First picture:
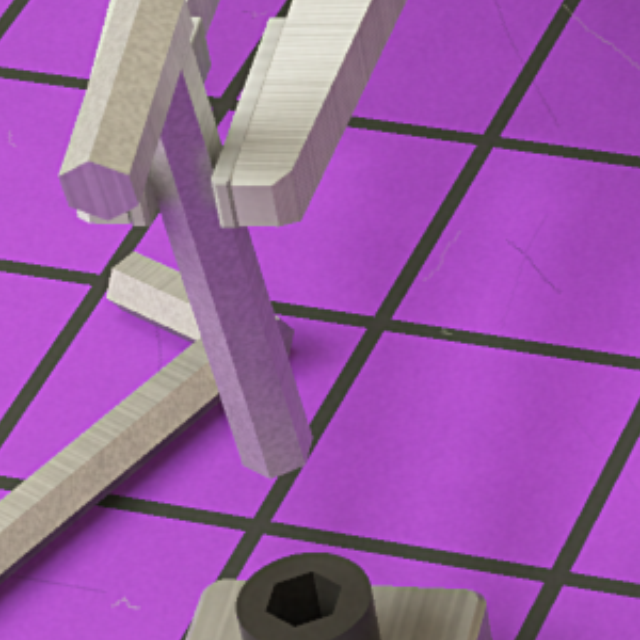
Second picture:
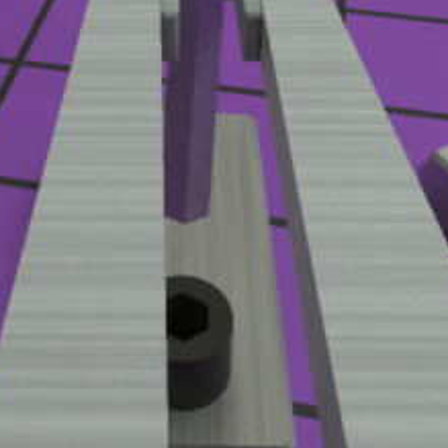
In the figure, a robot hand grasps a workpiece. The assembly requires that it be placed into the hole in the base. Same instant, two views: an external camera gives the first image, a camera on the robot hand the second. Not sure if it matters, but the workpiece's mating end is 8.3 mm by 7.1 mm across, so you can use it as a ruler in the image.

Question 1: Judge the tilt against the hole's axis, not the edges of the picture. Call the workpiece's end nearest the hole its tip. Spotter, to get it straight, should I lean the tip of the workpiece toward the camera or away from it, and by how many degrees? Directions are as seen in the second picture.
Away from the camera, 6°
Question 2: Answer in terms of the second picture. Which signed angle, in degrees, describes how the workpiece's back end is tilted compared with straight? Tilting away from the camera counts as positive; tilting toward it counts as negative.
+6°
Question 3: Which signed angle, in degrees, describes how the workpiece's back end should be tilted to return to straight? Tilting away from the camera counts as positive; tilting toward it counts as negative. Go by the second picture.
-6°
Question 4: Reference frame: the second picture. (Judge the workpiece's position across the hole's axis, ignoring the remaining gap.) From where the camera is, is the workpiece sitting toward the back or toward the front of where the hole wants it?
front
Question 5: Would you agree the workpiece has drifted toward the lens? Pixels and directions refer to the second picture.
Yes
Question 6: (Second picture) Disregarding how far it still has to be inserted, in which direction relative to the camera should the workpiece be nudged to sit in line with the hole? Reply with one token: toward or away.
away
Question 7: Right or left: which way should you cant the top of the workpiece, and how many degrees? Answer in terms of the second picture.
Left, 2 degrees
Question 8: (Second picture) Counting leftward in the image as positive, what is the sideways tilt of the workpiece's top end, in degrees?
-2°
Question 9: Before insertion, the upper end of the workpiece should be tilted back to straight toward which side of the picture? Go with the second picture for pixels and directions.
Left
